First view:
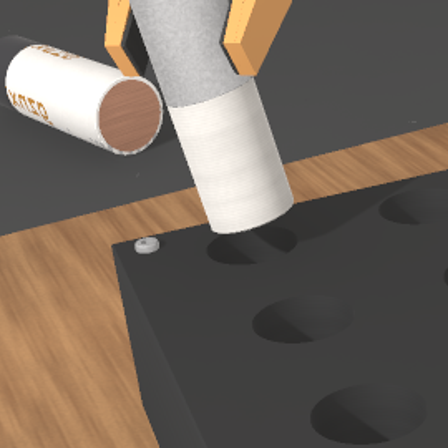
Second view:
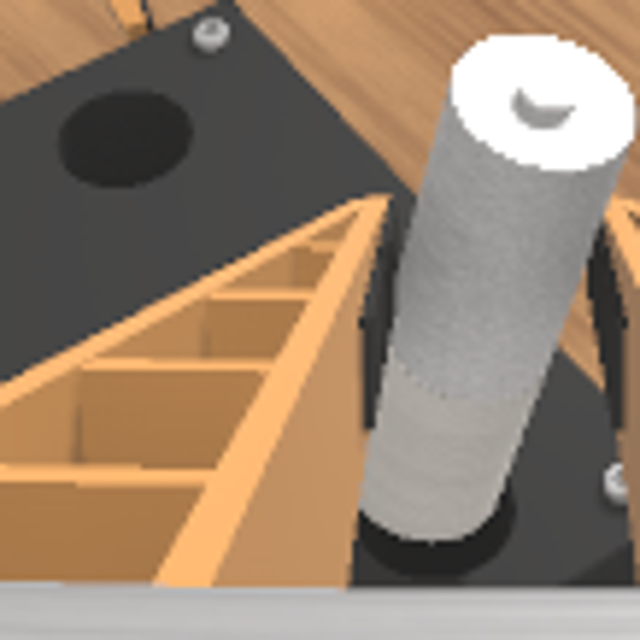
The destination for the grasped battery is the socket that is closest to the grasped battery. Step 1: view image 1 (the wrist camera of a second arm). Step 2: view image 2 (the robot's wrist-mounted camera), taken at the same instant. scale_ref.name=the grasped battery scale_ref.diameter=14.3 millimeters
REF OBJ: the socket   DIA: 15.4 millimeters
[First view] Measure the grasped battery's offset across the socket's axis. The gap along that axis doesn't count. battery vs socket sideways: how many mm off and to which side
0.9 mm, right
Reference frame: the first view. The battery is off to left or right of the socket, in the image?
Right
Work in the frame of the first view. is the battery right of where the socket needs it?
yes
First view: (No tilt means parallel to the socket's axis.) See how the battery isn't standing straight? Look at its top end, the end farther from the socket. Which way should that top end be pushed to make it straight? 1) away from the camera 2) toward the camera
2
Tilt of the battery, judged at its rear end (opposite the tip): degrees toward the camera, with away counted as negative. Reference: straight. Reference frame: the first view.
-5°
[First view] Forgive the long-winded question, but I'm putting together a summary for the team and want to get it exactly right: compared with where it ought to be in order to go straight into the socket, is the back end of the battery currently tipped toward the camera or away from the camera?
Away
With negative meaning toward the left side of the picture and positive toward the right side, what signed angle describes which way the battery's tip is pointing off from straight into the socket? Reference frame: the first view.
+11°
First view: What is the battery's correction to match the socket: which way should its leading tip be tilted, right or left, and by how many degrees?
Left, 11 degrees
